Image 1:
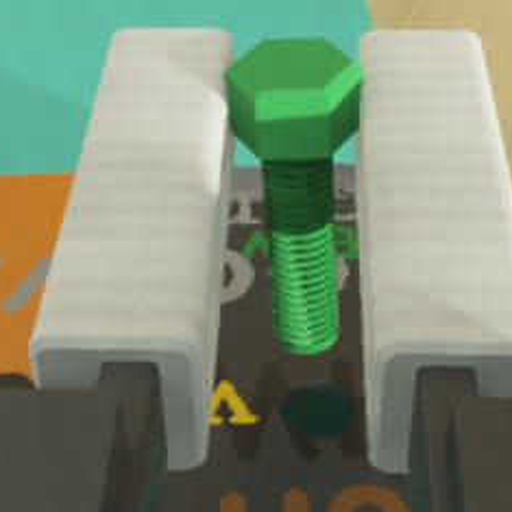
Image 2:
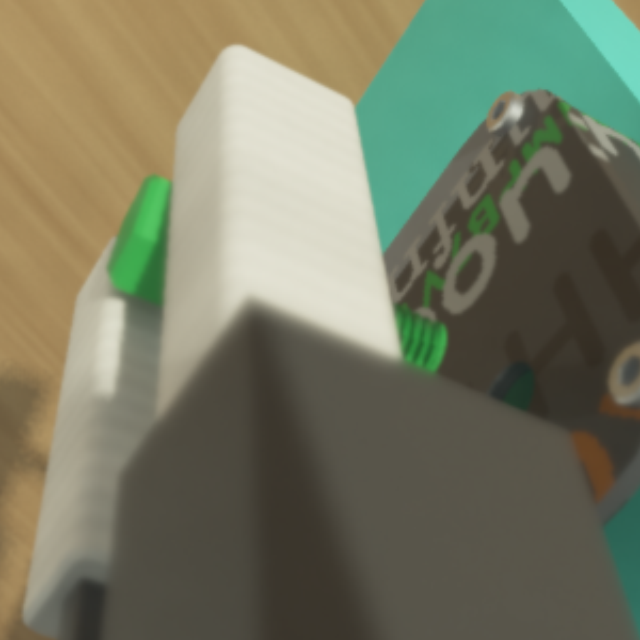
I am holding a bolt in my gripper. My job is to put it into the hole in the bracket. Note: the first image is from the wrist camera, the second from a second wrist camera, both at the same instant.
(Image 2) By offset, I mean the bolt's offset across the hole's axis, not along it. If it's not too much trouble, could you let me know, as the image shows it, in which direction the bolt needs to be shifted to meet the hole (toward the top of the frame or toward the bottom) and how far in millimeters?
Toward the bottom of the frame, 0.6 mm

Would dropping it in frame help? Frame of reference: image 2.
Yes

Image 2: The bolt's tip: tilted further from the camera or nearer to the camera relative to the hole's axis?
nearer

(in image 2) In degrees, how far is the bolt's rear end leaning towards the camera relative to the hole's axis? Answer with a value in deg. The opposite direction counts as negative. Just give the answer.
-2.1

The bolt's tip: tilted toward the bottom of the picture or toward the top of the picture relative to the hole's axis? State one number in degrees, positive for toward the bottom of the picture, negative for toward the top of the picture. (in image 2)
-1.7

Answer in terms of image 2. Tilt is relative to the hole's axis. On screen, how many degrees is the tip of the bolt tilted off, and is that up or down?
1.7°, up

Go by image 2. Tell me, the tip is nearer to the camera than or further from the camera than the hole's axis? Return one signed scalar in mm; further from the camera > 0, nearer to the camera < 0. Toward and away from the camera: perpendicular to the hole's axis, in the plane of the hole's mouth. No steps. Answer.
3.2

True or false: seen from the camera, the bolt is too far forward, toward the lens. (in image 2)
False
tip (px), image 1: (306, 333)
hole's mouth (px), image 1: (318, 408)
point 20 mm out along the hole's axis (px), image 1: (321, 240)
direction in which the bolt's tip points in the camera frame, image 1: [0.05, 0.82, 0.57]
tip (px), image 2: (428, 354)
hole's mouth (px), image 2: (507, 399)
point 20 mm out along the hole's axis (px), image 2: (302, 304)
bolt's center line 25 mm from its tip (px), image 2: (162, 241)
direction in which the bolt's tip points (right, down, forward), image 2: [0.90, 0.38, 0.19]
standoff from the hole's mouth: 6.7 mm
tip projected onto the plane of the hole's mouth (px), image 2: (492, 385)
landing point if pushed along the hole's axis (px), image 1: (305, 384)

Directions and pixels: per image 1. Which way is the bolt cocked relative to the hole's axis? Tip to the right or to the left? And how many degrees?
right, 2.6°

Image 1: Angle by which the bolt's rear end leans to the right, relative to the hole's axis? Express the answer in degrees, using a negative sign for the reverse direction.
-2.6
